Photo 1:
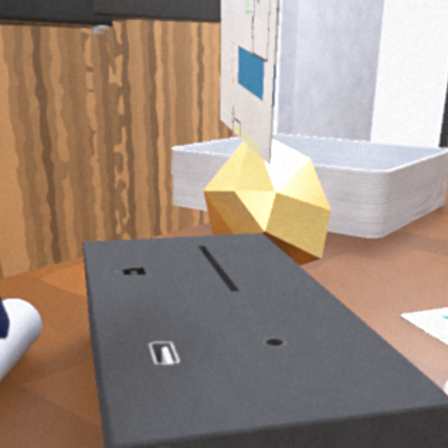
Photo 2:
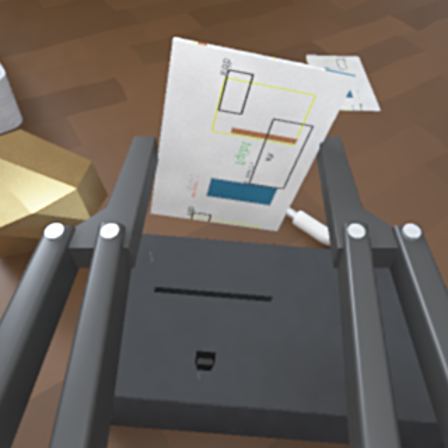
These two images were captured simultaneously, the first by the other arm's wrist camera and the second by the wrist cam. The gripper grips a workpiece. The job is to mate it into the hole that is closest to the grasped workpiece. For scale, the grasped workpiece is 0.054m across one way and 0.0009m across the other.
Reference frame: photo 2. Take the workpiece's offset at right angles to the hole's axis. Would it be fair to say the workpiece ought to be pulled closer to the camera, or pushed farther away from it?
pulled

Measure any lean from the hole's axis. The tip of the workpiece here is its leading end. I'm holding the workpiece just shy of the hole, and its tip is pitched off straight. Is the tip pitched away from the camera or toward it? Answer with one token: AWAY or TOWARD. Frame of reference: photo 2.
AWAY

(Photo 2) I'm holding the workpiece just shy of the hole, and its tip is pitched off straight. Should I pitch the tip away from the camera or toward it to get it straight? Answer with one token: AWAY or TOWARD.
TOWARD

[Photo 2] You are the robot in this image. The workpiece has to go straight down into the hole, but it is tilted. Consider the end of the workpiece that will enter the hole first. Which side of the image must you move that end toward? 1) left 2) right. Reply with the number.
2

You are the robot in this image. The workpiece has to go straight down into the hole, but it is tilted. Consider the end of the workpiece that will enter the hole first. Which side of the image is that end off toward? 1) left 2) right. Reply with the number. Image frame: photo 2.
1

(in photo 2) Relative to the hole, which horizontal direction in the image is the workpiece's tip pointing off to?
Left

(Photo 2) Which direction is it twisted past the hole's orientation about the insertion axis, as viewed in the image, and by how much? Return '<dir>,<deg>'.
counterclockwise,3
